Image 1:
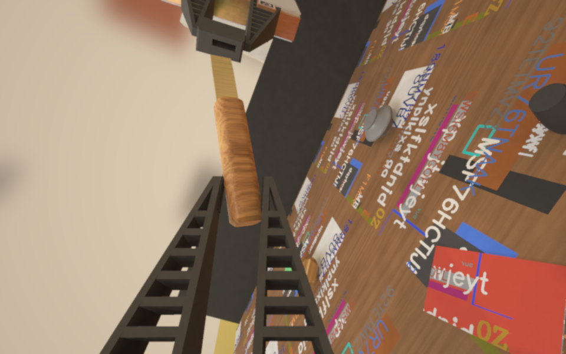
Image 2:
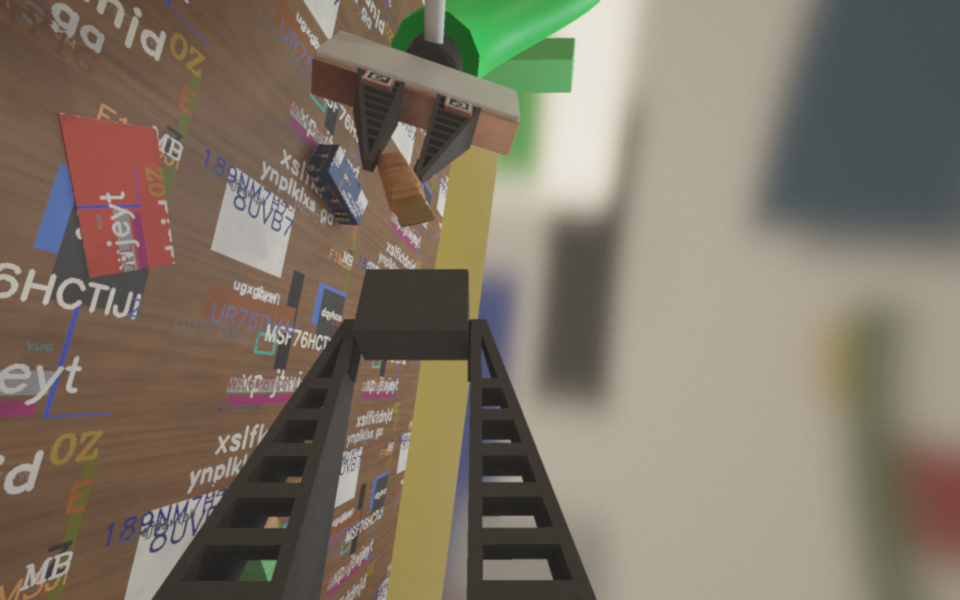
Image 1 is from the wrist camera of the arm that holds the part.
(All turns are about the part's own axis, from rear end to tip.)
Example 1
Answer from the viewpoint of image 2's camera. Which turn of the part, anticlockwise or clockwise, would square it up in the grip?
Clockwise

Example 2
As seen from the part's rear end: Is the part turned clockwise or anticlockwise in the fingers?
Clockwise

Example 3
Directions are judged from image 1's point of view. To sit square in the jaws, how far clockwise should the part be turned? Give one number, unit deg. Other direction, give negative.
-25

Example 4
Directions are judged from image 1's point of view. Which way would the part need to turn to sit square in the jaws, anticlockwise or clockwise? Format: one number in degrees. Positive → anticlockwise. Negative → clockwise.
25
